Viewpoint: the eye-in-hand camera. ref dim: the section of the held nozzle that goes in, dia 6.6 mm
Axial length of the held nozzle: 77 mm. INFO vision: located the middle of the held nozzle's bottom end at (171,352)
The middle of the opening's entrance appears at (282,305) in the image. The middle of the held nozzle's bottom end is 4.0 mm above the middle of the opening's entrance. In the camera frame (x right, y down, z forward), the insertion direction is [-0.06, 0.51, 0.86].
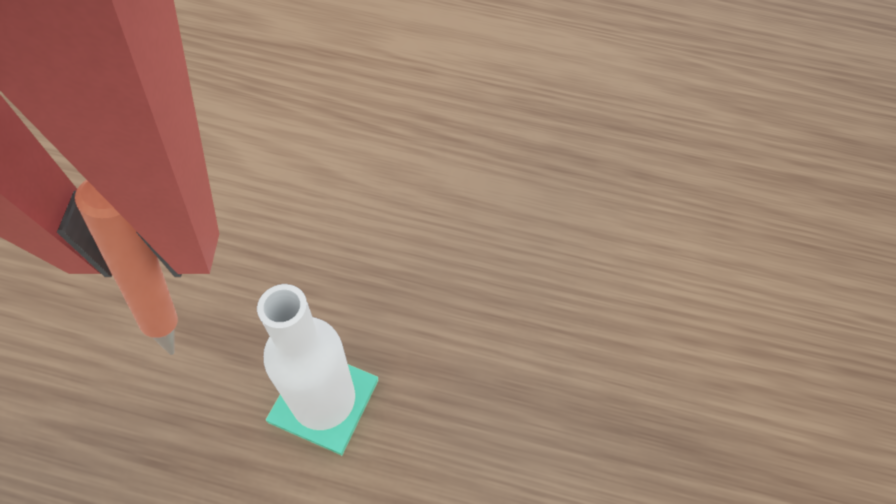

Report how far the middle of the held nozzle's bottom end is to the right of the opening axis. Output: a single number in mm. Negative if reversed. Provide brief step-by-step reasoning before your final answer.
Tip at (171,352), opening at (282,305)
Gap along the axis ≈ 4.0 mm
Pushed straight in, it lands at (176,357)
Its miss has a component of 94.0 px to the left
Scale that way ≈ 3.68 px/mm
Offset = 94.0 / 3.68 = 25.5 mm
Final answer: -25.5
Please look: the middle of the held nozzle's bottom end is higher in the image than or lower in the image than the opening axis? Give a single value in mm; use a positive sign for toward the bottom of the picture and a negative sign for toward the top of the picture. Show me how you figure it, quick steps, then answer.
Tip at (171,352), opening at (282,305)
Gap along the axis ≈ 4.0 mm
Pushed straight in, it lands at (176,357)
Its miss has a component of 55.2 px toward the bottom of the picture
Scale that way ≈ 3.45 px/mm
Offset = 55.2 / 3.45 = 16.0 mm
Final answer: 16.0
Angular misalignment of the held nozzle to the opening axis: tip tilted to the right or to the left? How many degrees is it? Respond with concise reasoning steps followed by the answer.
Tip at (171,352)
50 mm back along its center line: (136,270)
If it were straight, that would be at (79,258)
The difference has a component of 57.2 px to the right
At about 5.42 px/mm, that's 57.2 / 5.42 = 10.6 mm
Its top leans asin(10.6 / 50) = 12° that way, so its tip points to the left
Final answer: 12° left
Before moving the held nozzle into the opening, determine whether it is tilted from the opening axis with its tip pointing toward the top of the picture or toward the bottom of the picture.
Up
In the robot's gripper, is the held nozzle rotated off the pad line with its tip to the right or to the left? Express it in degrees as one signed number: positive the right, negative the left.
-16
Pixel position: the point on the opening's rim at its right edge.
(300,306)
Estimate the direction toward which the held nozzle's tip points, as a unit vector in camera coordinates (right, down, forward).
[-0.27, 0.47, 0.84]
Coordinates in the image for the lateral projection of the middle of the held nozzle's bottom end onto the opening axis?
(279,299)
